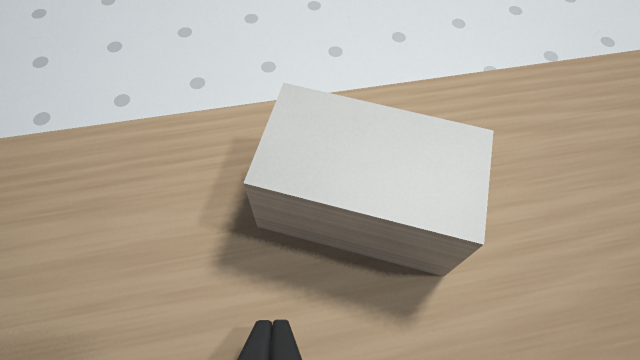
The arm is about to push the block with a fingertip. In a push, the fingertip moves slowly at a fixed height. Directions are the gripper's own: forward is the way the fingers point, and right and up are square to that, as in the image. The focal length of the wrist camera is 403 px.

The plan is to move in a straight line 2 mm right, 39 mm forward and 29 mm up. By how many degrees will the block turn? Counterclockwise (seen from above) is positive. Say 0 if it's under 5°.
-22

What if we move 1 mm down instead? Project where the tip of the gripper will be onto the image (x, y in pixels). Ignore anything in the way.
[273, 332]
